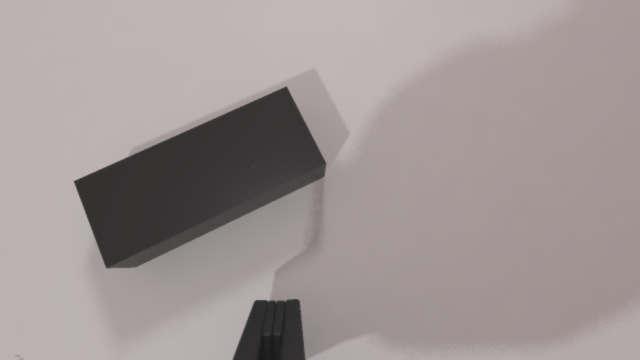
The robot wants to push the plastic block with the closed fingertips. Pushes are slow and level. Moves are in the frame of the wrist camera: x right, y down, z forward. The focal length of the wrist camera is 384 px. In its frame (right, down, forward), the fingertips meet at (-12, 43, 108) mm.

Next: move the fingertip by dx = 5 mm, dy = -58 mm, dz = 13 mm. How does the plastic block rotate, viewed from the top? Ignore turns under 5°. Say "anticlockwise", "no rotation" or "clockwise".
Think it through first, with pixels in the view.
The push goes from (278, 333) to (298, 133).
In the view, it goes mostly up.
The center of mass is at (209, 178).
The push's line passes right of the center of mass.
Pushing up, right of the center of mass, turns it counterclockwise.
Answer: anticlockwise
